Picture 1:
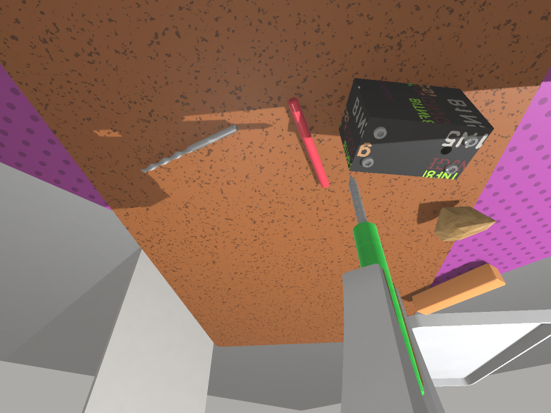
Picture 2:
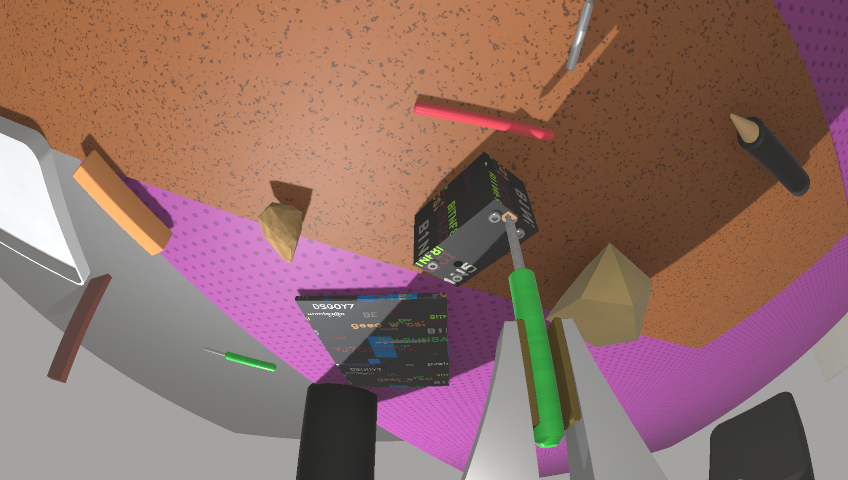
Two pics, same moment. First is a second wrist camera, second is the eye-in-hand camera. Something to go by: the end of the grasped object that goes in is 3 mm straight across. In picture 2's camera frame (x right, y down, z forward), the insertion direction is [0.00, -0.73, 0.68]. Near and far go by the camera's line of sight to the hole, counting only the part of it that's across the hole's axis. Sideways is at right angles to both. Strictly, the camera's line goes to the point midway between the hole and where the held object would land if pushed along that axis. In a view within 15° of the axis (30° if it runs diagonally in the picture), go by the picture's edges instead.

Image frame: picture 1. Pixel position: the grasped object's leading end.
(350, 175)
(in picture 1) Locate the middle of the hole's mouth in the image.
(446, 150)
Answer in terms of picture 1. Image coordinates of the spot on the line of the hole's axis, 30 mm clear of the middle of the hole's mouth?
(484, 211)
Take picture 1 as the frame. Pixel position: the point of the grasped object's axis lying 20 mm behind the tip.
(361, 216)
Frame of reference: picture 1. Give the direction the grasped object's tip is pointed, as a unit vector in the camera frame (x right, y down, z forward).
[0.00, -0.73, 0.68]
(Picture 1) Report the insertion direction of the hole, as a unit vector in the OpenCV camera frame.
[0.00, -0.73, 0.68]
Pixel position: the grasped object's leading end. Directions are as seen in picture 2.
(507, 214)
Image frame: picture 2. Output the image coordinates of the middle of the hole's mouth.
(458, 264)
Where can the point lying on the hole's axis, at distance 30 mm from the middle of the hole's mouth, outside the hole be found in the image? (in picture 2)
(463, 330)
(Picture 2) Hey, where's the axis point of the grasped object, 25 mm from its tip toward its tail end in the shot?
(521, 276)
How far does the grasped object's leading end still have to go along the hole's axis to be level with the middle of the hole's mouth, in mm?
6 mm
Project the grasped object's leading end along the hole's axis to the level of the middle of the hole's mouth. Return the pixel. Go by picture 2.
(504, 201)
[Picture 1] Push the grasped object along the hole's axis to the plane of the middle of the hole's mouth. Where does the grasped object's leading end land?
(347, 164)
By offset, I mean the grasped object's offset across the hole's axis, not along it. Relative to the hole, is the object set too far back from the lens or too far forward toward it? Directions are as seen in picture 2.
Too far forward toward the lens, 30 mm.
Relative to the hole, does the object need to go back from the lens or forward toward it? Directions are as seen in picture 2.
Back from the lens, 30 mm.
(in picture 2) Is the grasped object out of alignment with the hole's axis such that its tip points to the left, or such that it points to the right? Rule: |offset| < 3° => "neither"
neither
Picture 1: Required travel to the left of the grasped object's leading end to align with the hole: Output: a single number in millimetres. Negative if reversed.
-33
